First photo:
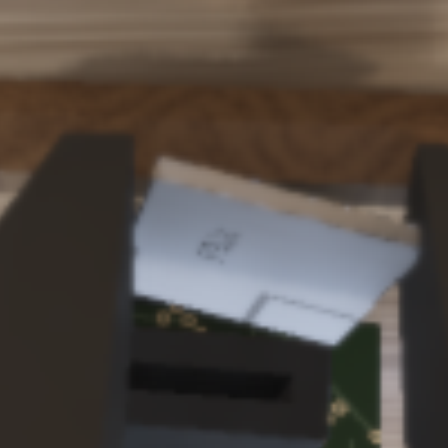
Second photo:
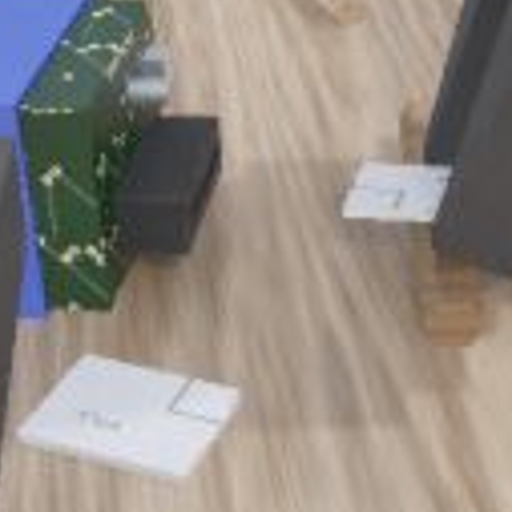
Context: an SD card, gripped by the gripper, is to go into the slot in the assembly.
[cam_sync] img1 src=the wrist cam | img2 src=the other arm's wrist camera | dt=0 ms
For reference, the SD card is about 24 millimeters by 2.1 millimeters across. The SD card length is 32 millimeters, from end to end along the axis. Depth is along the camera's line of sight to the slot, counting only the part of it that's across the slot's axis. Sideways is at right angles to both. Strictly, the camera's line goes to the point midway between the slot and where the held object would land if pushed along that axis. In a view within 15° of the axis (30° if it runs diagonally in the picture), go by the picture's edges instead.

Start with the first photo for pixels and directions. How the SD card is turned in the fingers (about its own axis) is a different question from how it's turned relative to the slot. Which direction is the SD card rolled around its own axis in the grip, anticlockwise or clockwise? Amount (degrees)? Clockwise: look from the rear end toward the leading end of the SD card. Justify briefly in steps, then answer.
Across its leading end, its midline runs from (112, 277) to (336, 336)
Square in the fingers, that would run from (109, 297) to (338, 316)
So it's rolled about 10° clockwise
=> clockwise, 10°
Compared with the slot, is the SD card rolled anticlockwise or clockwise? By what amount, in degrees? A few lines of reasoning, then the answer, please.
Across its leading end, its midline runs from (112, 277) to (336, 336)
Matched to the slot, that would run from (109, 295) to (338, 318)
So it's rolled about 9° clockwise
=> clockwise, 9°
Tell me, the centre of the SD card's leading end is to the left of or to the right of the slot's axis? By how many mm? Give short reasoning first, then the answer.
Leading end at (225, 307), slot at (189, 380)
Gap along the axis ≈ 29.5 mm
Pushed straight in, it lands at (189, 380)
Its miss has a component of 0.0 px to the left
Scale that way ≈ 8.33 px/mm
Offset = 0.0 / 8.33 = 0.0 mm
=> 0.0 mm
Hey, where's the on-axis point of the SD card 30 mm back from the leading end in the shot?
(289, 211)
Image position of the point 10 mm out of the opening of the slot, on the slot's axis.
(200, 357)
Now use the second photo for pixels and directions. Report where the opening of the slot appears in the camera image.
(204, 183)
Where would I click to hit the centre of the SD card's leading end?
(352, 189)
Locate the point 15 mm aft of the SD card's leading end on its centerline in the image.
(430, 192)
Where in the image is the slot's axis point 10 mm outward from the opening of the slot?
(254, 185)
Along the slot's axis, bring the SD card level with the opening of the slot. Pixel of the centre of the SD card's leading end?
(204, 182)
